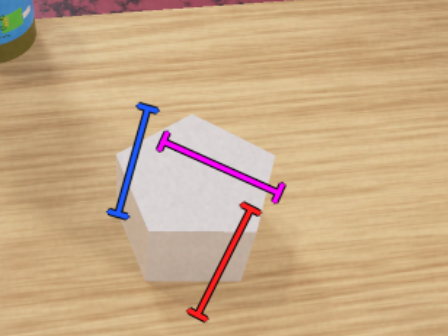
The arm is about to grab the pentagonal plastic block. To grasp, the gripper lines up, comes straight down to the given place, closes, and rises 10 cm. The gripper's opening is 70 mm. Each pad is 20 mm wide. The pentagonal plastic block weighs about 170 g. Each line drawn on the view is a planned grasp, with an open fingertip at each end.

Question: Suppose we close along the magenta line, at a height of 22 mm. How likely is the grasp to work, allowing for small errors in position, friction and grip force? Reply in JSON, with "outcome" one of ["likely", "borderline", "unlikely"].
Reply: {"outcome": "likely"}
